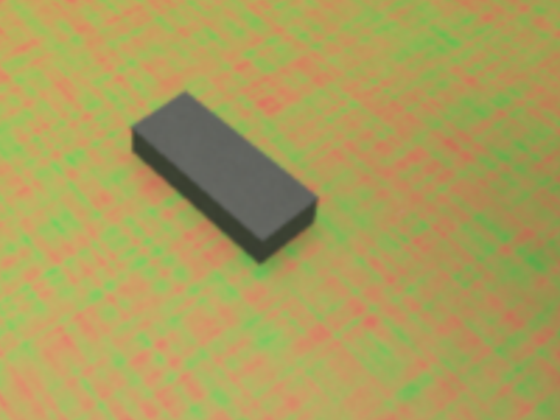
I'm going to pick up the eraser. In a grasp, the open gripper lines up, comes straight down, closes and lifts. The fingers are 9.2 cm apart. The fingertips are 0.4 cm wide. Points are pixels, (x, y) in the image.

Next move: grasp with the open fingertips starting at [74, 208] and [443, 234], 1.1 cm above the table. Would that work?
No.
